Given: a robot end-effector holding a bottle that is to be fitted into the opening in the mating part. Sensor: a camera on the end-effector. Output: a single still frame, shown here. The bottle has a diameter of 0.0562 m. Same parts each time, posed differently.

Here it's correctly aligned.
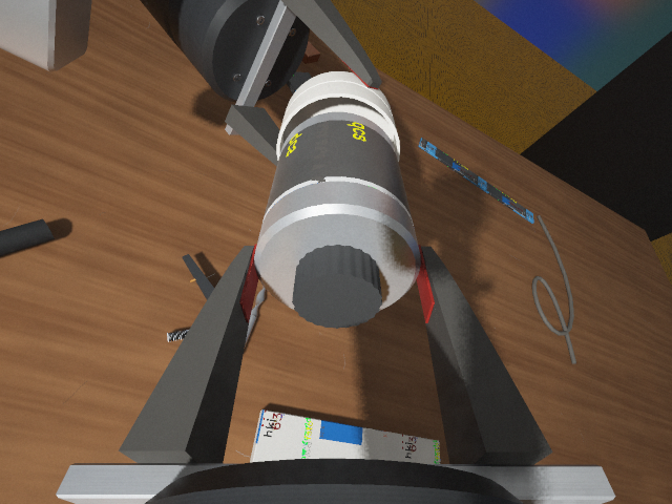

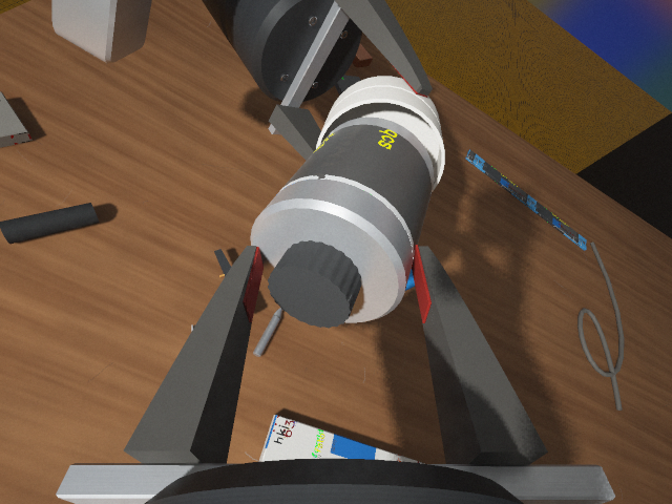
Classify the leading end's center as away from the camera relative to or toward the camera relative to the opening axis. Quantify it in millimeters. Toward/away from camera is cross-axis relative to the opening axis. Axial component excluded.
away, 2.6 mm
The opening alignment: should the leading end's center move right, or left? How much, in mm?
right, 1.3 mm
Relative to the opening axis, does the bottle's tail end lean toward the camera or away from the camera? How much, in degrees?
0 deg
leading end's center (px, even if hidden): [374, 174]
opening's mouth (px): [378, 164]

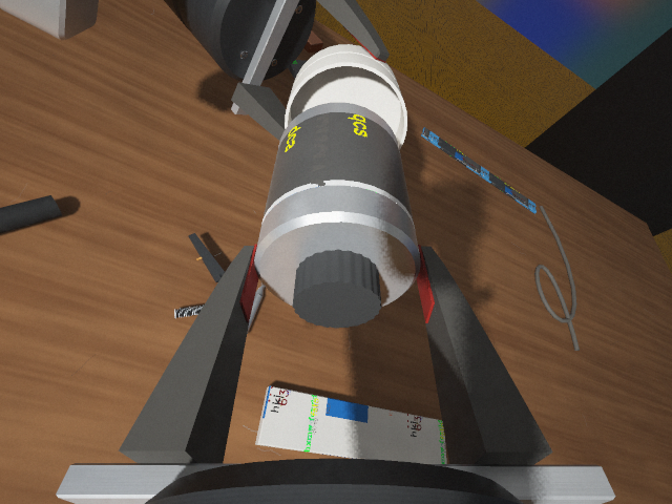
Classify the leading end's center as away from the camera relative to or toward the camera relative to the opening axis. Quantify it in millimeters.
away, 4.1 mm
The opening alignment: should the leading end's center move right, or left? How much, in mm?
right, 3.7 mm
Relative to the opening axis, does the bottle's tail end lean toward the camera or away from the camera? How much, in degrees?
away, 5 deg
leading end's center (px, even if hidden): [338, 158]
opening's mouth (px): [345, 129]

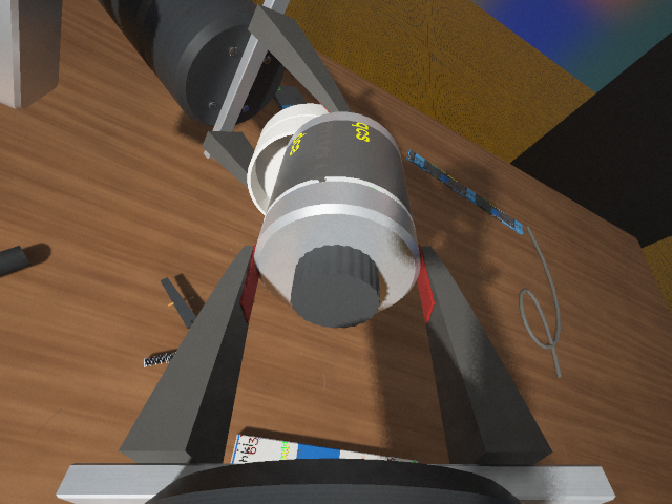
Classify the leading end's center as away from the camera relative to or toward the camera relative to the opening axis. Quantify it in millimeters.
toward, 13.5 mm
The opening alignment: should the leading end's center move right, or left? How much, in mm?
left, 16.0 mm
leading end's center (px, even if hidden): [342, 168]
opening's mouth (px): [308, 188]

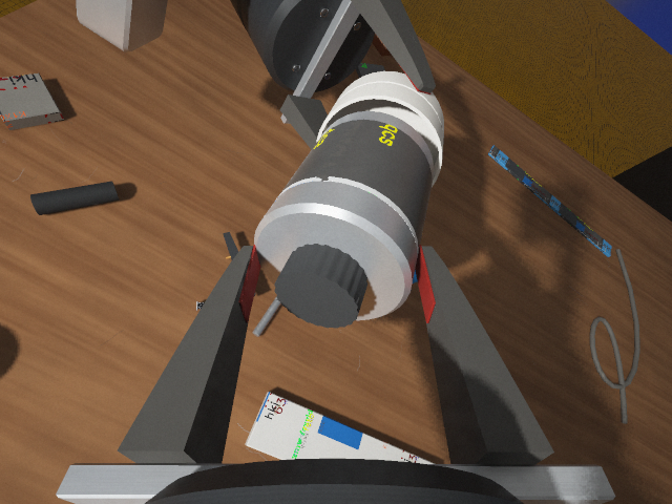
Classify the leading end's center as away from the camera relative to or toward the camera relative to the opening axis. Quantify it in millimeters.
toward, 0.3 mm
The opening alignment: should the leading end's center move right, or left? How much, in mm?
right, 0.2 mm
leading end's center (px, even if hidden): [373, 168]
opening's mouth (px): [376, 160]

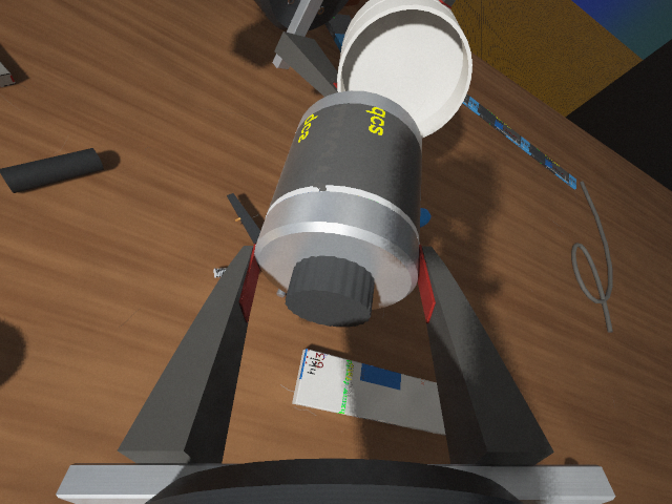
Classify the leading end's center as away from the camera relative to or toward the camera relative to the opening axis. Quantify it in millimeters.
away, 13.2 mm
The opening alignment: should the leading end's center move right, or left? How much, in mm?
right, 21.2 mm
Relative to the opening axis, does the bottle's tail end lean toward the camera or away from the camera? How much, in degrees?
away, 7 deg
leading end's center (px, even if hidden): [358, 147]
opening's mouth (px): [402, 84]

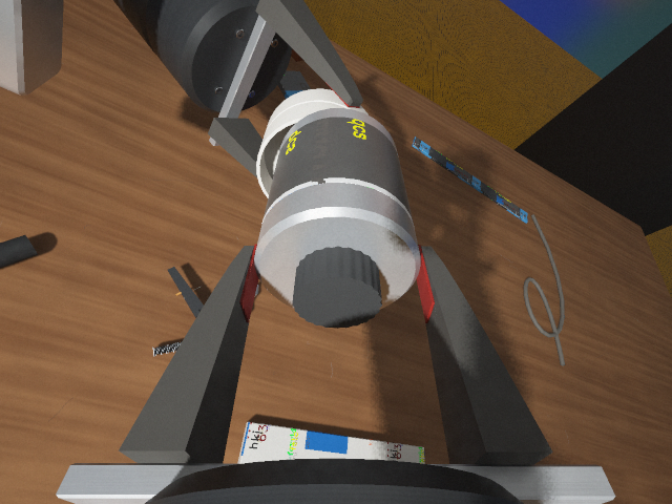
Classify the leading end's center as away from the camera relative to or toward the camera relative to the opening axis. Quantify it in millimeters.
toward, 8.9 mm
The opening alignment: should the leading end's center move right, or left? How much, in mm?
left, 9.1 mm
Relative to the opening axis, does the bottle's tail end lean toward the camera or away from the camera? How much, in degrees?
0 deg
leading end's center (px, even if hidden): [338, 164]
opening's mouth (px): [319, 176]

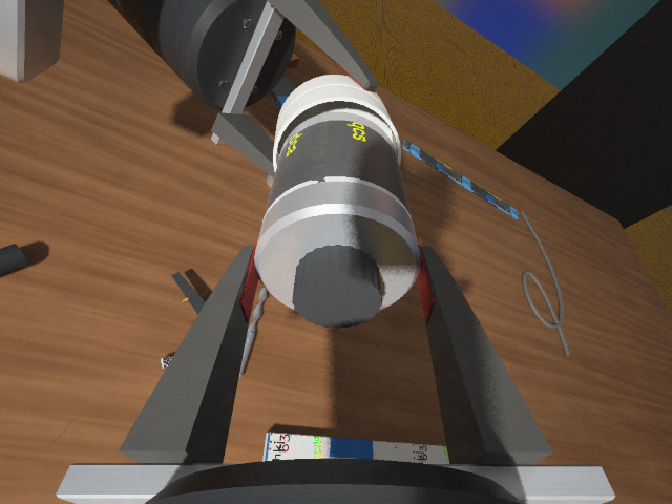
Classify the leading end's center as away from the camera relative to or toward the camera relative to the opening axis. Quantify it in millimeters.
away, 1.3 mm
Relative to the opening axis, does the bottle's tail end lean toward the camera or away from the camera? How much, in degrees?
0 deg
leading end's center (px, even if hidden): [338, 168]
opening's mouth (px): [337, 163]
